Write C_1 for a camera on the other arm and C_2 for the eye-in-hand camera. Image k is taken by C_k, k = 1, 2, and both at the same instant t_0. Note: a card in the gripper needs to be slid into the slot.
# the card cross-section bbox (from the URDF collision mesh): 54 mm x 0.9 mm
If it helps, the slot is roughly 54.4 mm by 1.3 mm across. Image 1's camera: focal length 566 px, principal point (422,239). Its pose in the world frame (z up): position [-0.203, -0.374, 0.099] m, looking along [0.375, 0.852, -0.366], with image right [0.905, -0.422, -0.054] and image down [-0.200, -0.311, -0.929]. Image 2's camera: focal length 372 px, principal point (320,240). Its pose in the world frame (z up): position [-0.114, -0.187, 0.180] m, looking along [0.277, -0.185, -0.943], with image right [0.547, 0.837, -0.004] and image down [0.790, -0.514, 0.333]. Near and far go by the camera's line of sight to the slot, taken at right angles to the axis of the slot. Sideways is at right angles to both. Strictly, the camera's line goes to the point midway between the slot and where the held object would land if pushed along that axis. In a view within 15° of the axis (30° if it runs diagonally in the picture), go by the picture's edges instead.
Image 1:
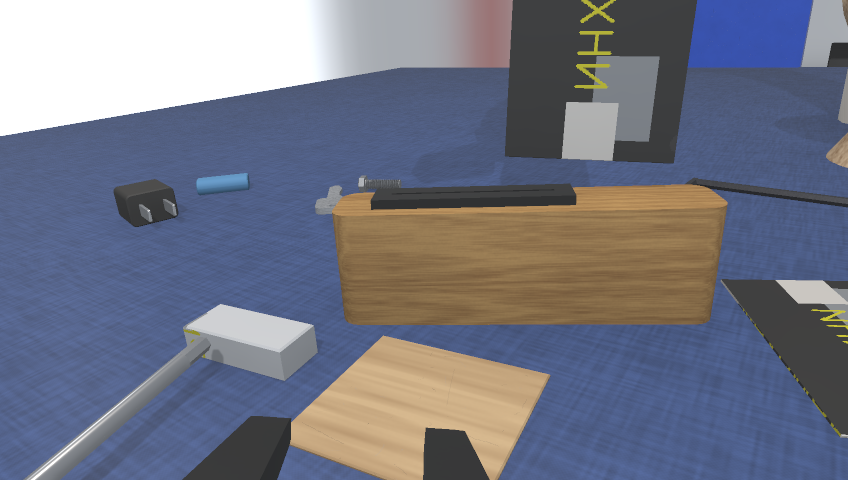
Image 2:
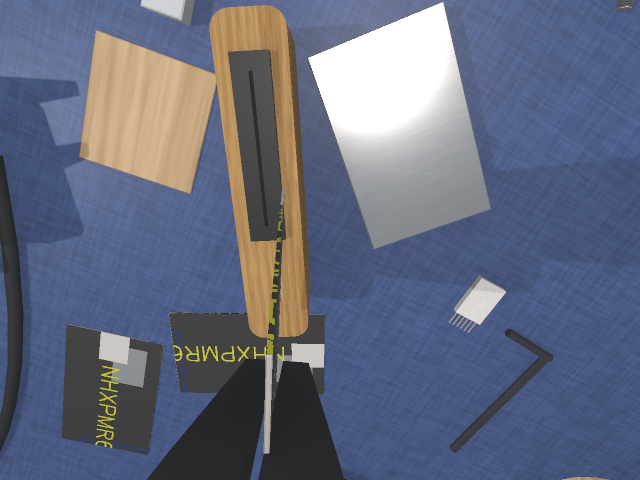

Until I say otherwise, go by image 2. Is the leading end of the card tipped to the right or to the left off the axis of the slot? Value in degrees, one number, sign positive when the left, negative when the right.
5

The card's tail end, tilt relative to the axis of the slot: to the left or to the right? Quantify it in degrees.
right, 5°

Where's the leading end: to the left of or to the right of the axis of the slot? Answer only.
right

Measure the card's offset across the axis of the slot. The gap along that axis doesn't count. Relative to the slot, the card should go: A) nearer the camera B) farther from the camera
A

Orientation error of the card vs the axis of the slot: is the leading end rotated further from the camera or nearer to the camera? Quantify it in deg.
nearer, 1°

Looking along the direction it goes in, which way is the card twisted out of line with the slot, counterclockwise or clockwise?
It's twisted 7° clockwise out of line.

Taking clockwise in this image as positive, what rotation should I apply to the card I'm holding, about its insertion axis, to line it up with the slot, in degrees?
-7°
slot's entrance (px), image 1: (471,191)
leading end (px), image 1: (586,159)
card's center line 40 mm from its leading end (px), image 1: (599,31)
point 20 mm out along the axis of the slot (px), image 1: (470,132)
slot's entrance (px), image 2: (258,153)
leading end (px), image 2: (280,259)
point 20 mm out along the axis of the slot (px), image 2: (248,160)
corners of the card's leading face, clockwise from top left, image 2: (281,192), (284,193), (279,318), (277,318)
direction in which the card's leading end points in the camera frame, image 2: [-0.07, -0.38, 0.92]
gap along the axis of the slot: 8.4 mm
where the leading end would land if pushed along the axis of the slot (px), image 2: (282,251)
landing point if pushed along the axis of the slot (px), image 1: (585,184)
